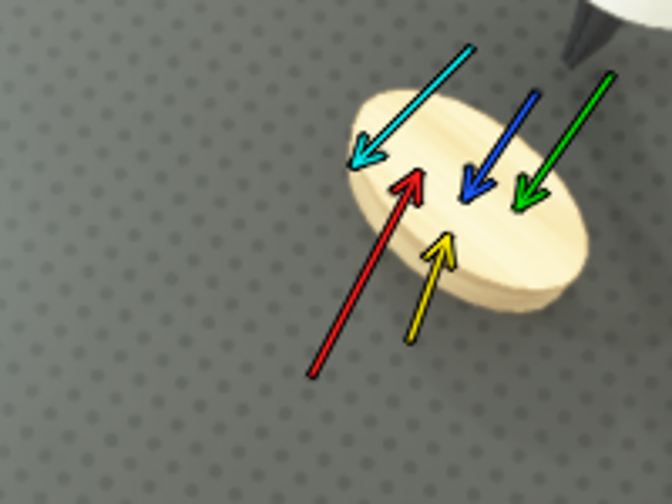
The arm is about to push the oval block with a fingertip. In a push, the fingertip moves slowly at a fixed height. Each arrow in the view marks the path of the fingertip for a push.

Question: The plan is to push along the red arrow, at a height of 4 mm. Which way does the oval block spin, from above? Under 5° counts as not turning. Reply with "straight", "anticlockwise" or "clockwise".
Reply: clockwise
